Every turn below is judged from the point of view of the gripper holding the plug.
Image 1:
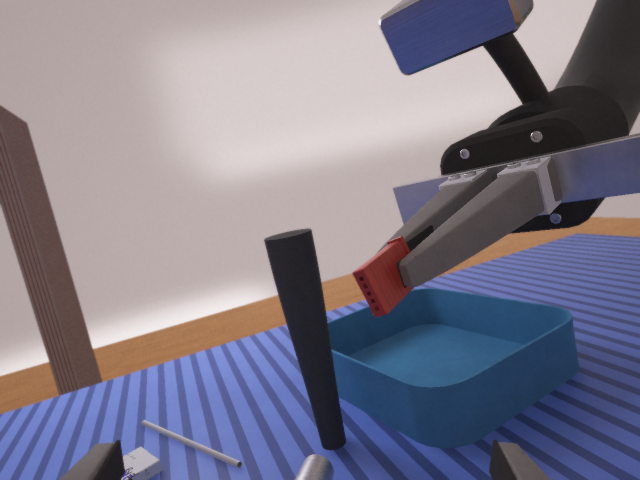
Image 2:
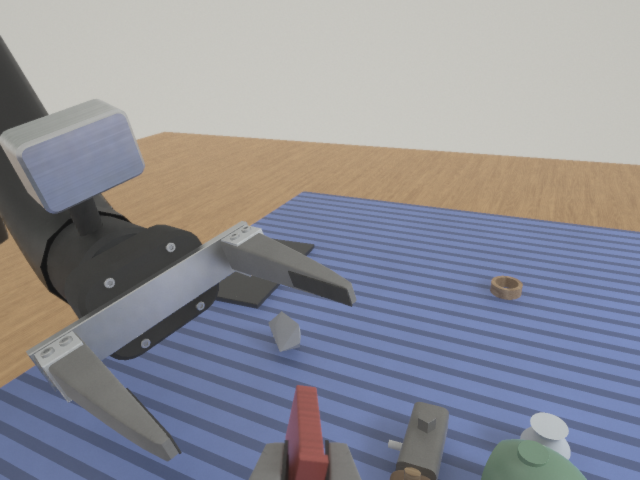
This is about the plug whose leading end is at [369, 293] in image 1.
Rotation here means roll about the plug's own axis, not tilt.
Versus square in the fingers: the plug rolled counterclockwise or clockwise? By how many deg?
Clockwise, 11 deg
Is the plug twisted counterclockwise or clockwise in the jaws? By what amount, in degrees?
Clockwise, 11 deg
